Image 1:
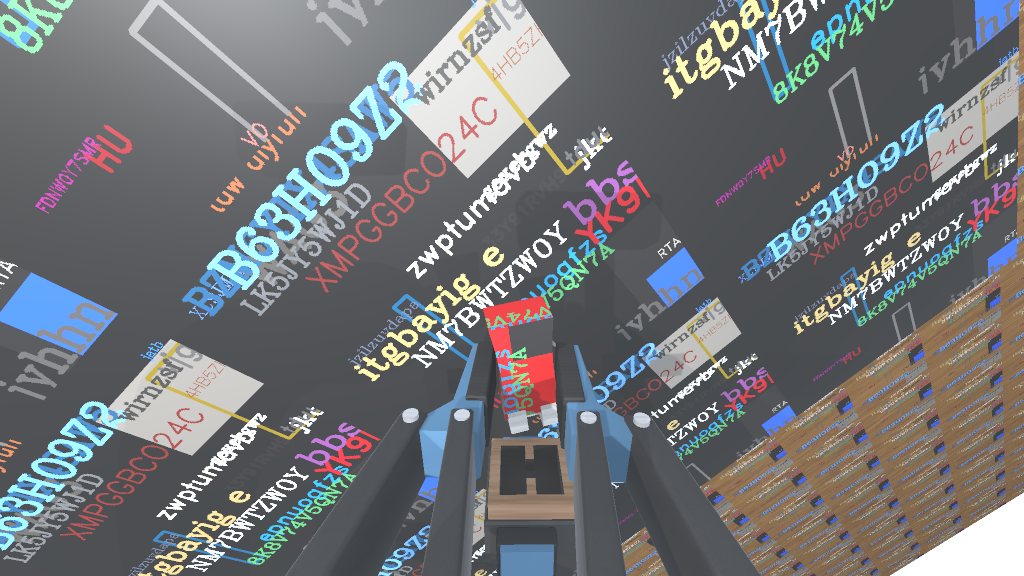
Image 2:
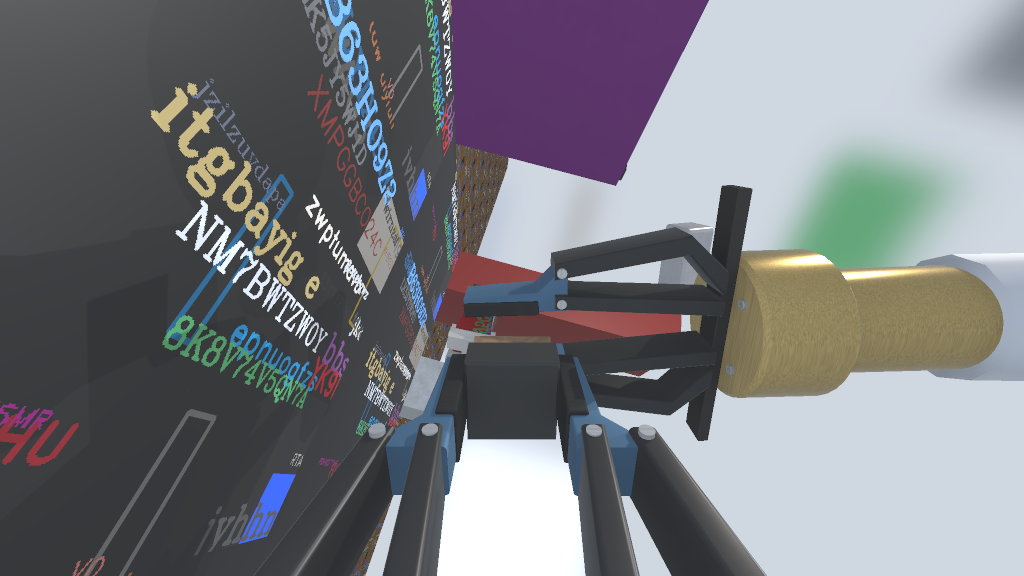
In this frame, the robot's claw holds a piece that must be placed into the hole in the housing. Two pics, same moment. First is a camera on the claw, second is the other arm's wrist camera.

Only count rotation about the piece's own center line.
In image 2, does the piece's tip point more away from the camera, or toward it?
toward
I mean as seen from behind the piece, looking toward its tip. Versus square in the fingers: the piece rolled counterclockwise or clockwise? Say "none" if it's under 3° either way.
counterclockwise
